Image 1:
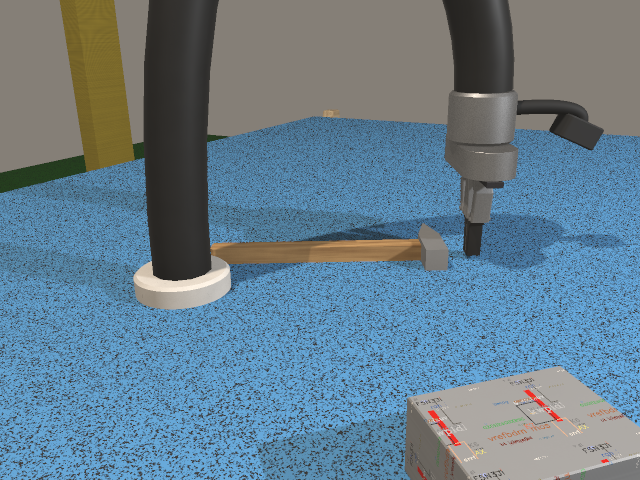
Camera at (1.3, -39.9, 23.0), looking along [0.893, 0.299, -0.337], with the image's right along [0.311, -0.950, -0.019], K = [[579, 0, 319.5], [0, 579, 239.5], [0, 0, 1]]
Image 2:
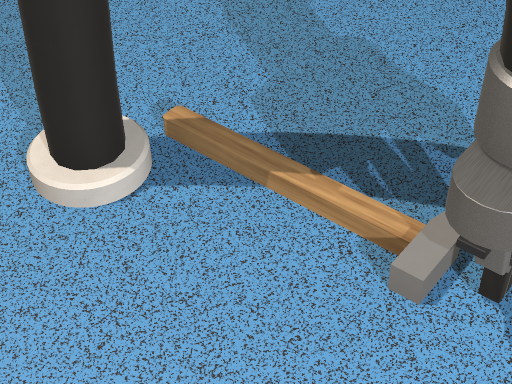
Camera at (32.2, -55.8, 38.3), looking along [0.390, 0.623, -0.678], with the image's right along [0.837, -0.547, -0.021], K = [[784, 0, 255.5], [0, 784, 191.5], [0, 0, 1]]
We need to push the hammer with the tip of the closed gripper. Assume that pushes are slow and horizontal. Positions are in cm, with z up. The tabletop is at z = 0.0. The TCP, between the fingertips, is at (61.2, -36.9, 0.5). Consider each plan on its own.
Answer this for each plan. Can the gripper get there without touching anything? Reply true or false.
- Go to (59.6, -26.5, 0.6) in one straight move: false
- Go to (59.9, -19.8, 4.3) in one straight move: false
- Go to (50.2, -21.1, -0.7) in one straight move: false
